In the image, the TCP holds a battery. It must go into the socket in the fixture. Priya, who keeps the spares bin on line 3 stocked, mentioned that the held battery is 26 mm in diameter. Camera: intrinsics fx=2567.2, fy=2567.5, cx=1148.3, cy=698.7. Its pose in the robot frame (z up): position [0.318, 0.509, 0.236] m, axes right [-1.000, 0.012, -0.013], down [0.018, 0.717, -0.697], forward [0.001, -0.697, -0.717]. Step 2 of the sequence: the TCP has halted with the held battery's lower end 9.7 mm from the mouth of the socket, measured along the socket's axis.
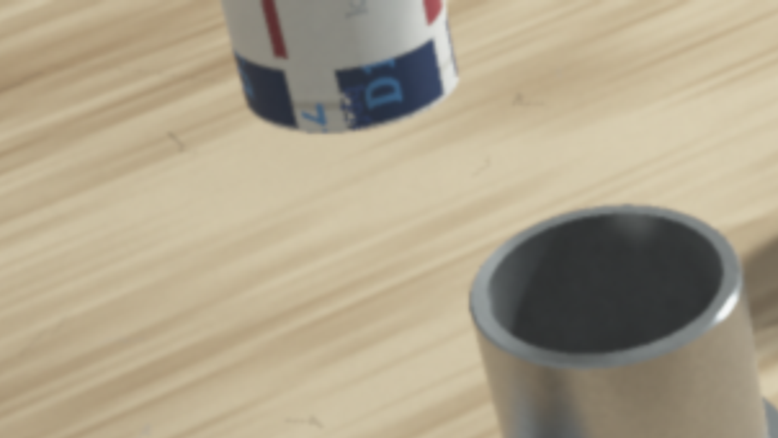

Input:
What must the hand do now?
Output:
Swing the battery's top 2° left and 6° towards the camera, pivoting on its leading end. Move the battery 24.2 mm right and 36.7 mm towards the camera. Then guide it straight in.
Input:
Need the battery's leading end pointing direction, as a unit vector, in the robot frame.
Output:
[0.00, 0.12, -0.99]
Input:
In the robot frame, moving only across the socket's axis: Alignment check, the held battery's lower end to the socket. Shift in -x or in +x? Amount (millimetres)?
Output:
-x, 33.9 mm
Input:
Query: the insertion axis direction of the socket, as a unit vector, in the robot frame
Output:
[0.00, 0.00, -1.00]
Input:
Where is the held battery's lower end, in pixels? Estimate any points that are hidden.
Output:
[353, 88]
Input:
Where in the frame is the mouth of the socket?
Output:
[605, 281]
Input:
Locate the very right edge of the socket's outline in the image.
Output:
[721, 258]
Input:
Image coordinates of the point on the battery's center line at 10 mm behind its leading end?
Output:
[336, 13]
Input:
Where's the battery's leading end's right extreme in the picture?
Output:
[457, 73]
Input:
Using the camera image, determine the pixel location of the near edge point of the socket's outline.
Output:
[625, 350]
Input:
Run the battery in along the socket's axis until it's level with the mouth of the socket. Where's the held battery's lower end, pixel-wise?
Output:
[370, 154]
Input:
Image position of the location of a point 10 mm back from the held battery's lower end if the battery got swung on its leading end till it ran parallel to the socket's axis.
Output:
[334, 18]
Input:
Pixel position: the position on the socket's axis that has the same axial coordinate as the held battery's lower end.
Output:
[592, 214]
